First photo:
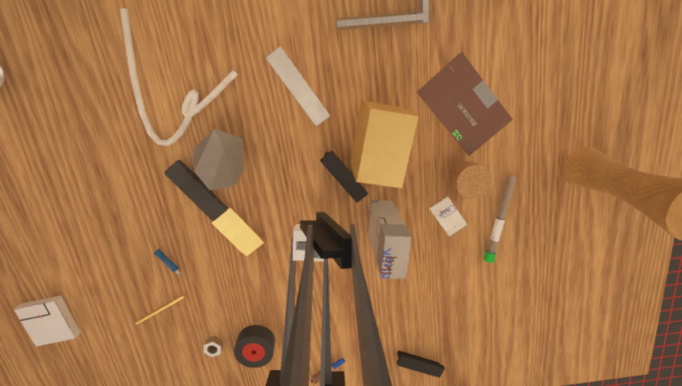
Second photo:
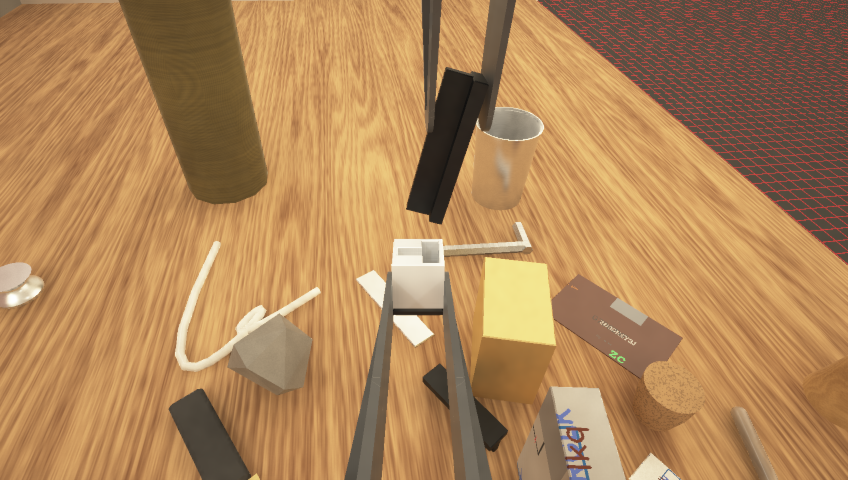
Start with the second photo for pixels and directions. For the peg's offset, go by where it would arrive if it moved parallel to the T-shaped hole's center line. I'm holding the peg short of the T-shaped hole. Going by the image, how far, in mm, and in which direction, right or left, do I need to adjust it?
2 mm, left
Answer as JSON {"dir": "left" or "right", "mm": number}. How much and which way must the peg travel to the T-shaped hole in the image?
{"dir": "left", "mm": 2}
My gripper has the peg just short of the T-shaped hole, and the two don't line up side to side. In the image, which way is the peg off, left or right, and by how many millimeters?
Right, 2 mm
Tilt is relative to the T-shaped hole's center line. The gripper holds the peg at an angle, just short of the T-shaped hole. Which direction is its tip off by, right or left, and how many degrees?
Left, 15 degrees
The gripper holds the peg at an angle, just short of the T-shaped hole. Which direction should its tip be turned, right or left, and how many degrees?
Right, 15 degrees
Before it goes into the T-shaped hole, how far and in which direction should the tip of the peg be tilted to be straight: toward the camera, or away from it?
3° toward the camera
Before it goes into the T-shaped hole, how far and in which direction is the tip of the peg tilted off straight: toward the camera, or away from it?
3° away from the camera
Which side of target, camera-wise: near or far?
Far.
